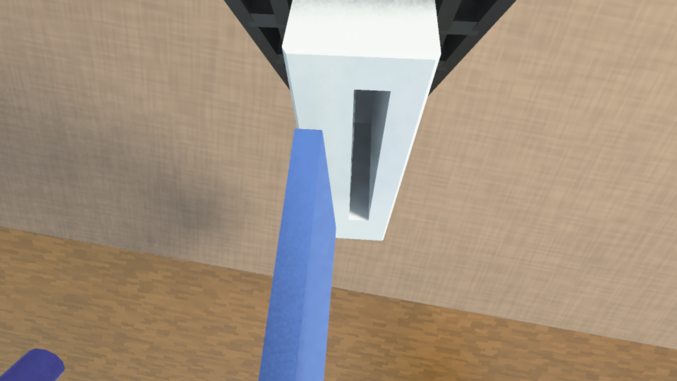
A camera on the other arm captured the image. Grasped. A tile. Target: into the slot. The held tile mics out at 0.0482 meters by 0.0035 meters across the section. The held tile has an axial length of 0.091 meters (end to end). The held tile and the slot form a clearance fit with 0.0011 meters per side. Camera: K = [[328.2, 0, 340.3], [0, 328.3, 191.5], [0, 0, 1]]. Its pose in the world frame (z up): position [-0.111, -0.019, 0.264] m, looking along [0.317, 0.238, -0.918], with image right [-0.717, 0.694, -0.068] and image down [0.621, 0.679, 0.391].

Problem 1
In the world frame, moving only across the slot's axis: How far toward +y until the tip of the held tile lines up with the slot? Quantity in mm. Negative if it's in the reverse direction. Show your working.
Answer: Move to the right ≈ 8.1 mm, along [-0.67, 0.74, -0.03]
Move away from the viewer ≈ 6.5 mm, along [0.59, 0.51, -0.62]
y: 8.1 × 0.74 + 6.5 × 0.51 = 9.3 mm
=> +9.3
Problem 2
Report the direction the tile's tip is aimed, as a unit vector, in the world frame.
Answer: [-0.52, -0.50, -0.69]
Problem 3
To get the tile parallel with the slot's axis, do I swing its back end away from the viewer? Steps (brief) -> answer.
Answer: If it were straight, the tile would be seen about 62° from end-on
It's seen about 70° from end-on
Its back end leans 70 - 62 = 8° away from the viewer, so its tip points toward the viewer
=> No
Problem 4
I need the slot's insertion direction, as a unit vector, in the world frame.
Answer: [-0.44, -0.44, -0.78]
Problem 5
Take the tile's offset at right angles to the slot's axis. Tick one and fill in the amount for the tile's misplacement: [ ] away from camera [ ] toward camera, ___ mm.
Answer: Toward camera, 6.5 mm
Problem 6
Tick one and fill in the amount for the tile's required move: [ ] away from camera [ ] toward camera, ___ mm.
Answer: Away from camera, 6.5 mm
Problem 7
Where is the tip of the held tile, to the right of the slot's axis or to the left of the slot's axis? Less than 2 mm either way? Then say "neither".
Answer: Left
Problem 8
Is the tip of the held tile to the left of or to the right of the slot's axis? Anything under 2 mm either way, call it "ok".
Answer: Left
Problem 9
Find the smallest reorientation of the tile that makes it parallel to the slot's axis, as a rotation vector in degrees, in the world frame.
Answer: [5, -6, 0]
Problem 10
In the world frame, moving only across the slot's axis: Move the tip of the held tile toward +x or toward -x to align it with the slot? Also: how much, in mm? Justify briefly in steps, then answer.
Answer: Move to the right ≈ 8.1 mm, along [-0.67, 0.74, -0.03]
Move away from the viewer ≈ 6.5 mm, along [0.59, 0.51, -0.62]
x: 8.1 × -0.67 + 6.5 × 0.59 = -1.6 mm
=> 1.6 mm -x
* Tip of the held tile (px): (322, 195)
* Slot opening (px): (363, 174)
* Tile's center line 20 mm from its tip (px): (311, 304)
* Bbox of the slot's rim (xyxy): [348, 89, 390, 220]
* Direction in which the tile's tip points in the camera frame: [0.08, -0.93, 0.35]
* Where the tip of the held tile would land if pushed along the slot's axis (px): (327, 155)
